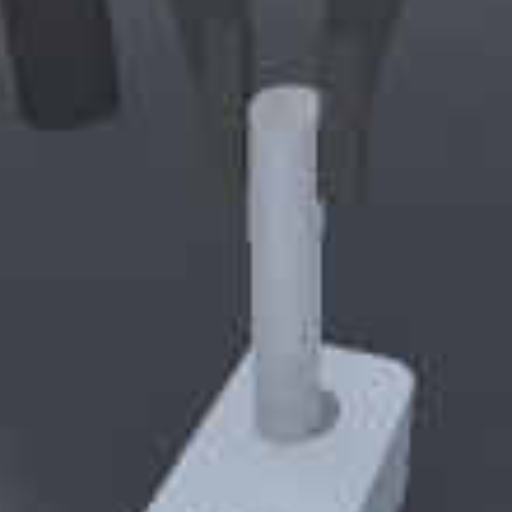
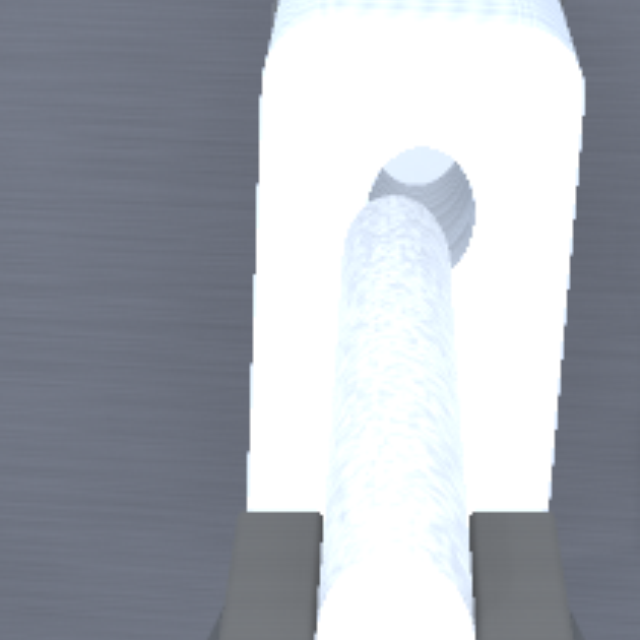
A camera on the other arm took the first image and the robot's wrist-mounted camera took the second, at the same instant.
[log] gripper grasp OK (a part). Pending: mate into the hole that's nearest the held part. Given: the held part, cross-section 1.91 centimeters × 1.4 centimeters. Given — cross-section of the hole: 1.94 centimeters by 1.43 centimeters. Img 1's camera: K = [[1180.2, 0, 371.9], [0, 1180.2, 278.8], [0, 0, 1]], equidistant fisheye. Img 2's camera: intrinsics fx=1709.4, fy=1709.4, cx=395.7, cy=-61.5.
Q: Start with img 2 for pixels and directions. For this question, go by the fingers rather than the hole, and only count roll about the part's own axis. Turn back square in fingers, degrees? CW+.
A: +4°
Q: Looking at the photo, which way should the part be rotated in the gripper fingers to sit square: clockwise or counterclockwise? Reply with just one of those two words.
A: clockwise
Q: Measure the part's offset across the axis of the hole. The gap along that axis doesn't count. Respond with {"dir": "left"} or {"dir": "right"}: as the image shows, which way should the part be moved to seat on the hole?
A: {"dir": "right"}
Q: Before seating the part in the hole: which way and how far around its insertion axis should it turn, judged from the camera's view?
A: clockwise 7°
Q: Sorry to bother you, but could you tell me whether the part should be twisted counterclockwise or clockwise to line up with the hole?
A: Clockwise
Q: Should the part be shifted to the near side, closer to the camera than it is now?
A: Yes
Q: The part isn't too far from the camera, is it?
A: Yes, it is.
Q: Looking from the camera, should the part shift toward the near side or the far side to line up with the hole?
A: Near side
